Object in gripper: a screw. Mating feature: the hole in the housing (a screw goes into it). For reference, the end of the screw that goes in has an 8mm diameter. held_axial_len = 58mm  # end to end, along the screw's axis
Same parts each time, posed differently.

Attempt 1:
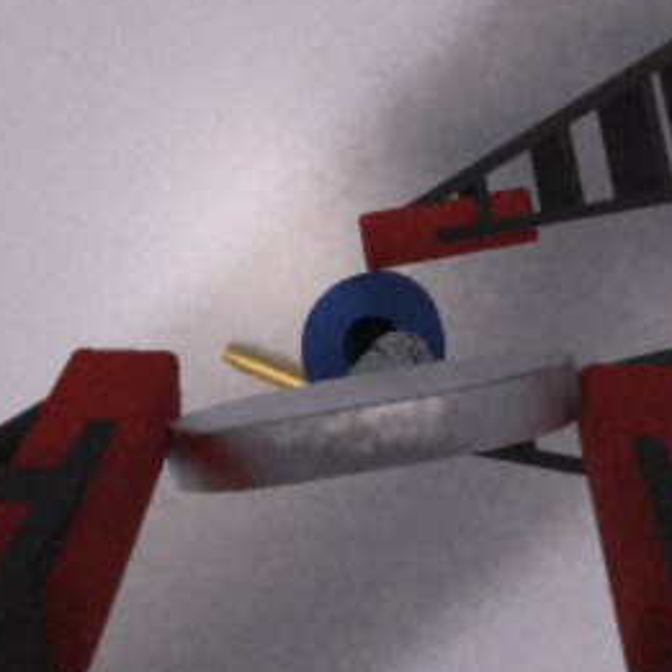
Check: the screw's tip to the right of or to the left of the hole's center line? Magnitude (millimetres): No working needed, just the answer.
right, 4 mm

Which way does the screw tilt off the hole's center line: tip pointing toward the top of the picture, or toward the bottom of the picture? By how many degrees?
0°

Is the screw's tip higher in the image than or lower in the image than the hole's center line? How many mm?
0 mm

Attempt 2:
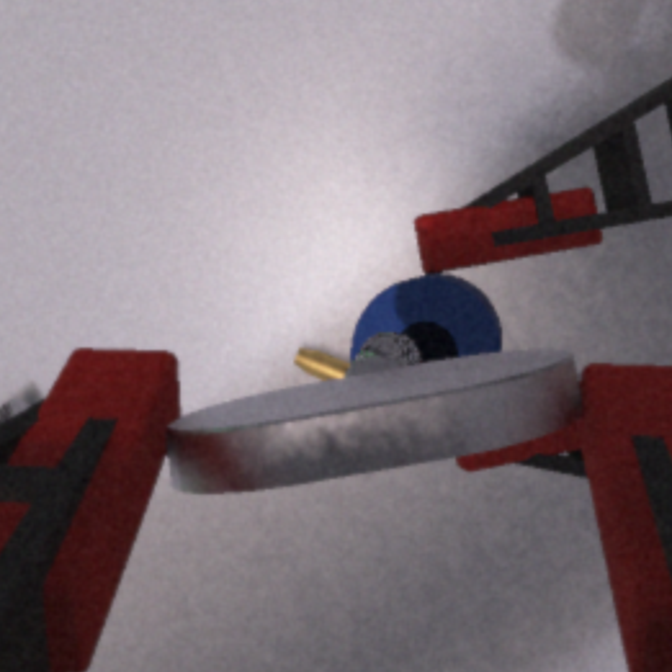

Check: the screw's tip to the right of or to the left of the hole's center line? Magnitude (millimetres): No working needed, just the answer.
left, 3 mm

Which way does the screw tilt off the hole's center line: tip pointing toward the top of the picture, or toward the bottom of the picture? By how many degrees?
0°

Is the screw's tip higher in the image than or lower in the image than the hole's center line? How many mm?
0 mm

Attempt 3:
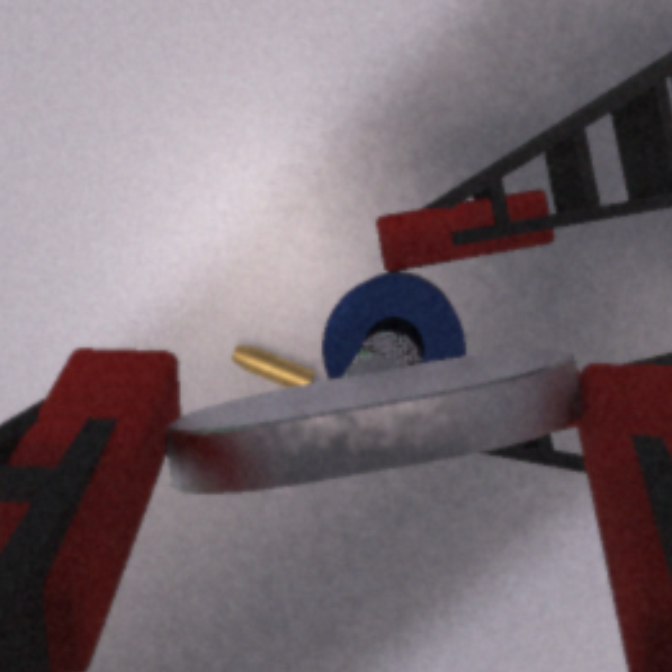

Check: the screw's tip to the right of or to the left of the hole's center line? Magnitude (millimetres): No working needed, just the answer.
0 mm

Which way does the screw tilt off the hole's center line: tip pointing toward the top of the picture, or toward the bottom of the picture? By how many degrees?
0°

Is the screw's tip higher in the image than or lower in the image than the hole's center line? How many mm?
0 mm

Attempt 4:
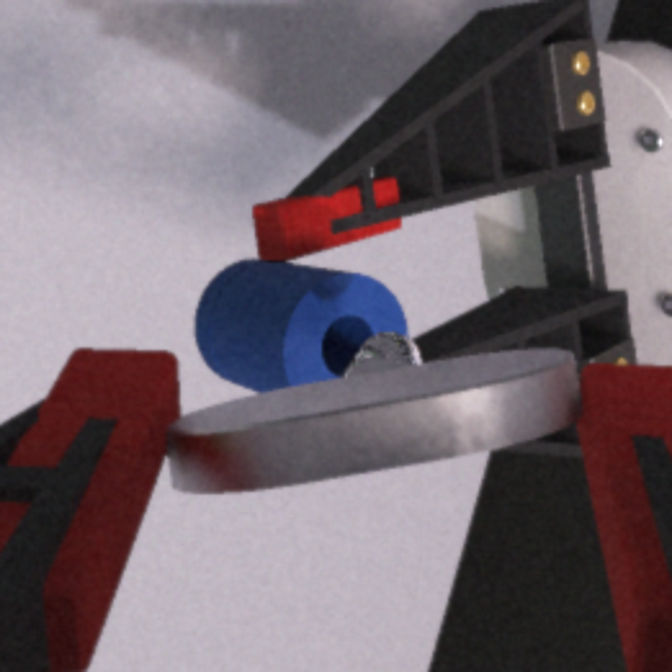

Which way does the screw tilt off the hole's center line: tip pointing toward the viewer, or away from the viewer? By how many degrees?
away, 34°

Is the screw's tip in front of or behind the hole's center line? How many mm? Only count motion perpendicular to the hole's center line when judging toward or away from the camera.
in front, 7 mm

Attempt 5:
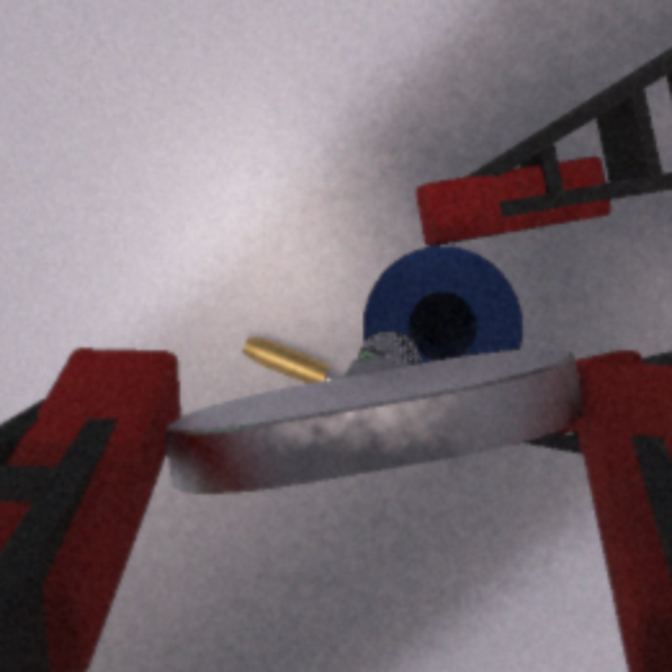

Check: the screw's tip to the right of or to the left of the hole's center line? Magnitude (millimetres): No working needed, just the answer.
left, 7 mm

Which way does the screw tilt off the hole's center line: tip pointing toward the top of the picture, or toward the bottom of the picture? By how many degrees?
0°

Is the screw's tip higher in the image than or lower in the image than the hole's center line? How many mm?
lower, 4 mm

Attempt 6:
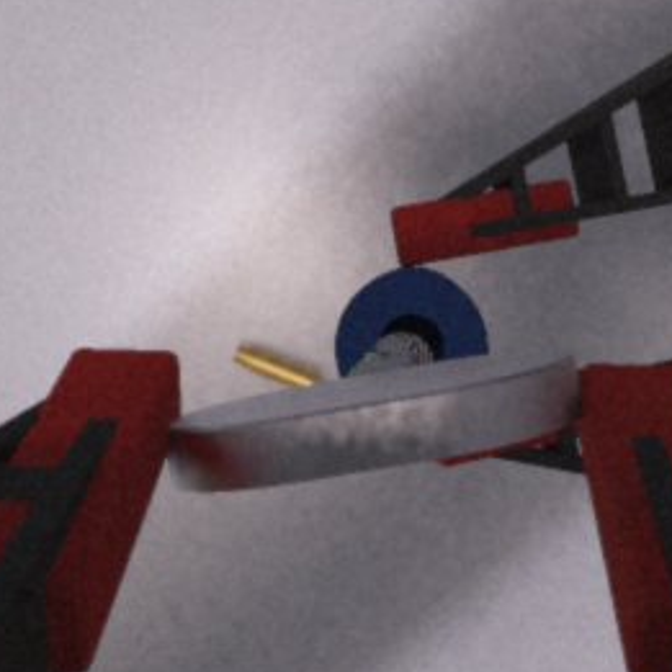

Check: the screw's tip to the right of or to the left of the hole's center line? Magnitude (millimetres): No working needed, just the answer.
left, 1 mm

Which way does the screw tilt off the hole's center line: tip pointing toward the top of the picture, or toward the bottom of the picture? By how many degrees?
0°

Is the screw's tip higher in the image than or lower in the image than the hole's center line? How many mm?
lower, 1 mm
